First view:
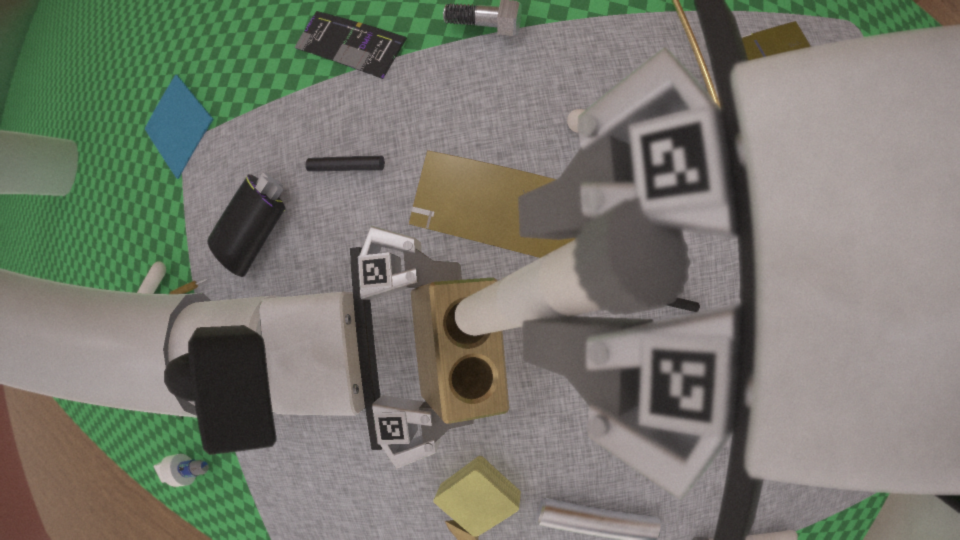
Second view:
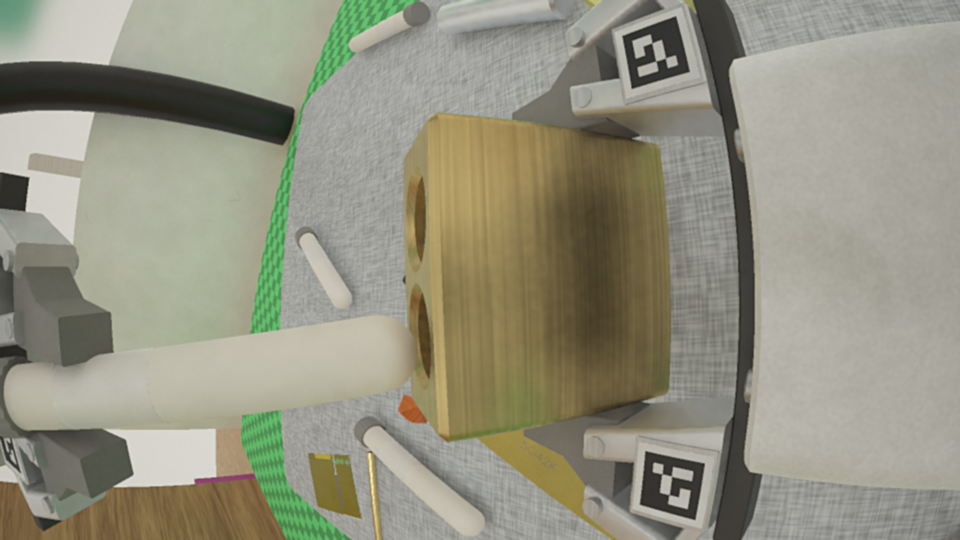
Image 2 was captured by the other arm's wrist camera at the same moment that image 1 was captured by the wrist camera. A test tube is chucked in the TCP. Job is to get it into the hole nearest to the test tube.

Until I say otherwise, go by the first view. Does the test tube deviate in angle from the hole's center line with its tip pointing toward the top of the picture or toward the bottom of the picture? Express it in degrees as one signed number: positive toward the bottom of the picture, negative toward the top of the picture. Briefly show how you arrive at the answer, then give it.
Tip at [469, 317]
50 mm back along its center line: [515, 301]
If it were straight, that would be at [516, 319]
The difference has a component of 18.6 px toward the top of the picture
At about 3.34 px/mm, that's 18.6 / 3.34 = 5.6 mm
Its tail end leans asin(5.6 / 50) = 6° that way, so its tip points toward the bottom of the picture
Final answer: 6
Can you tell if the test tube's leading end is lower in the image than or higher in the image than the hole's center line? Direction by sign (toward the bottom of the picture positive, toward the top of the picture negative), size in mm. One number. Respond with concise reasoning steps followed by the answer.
Tip at [469, 317], hole at [468, 322]
Gap along the axis ≈ 0.6 mm
Pushed straight in, it lands at [468, 317]
Its miss has a component of 5.3 px toward the top of the picture
Scale that way ≈ 2.4 px/mm
Offset = 5.3 / 2.4 = 2.2 mm
Final answer: -2.2
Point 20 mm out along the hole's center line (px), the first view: [483, 324]
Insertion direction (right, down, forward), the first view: [-0.31, 0.10, 0.95]
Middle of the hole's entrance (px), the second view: [418, 336]
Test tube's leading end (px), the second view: [415, 347]
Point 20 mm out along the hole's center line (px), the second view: [319, 342]
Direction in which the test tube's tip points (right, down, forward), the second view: [0.93, -0.14, 0.33]
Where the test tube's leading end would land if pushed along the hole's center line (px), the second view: [419, 347]
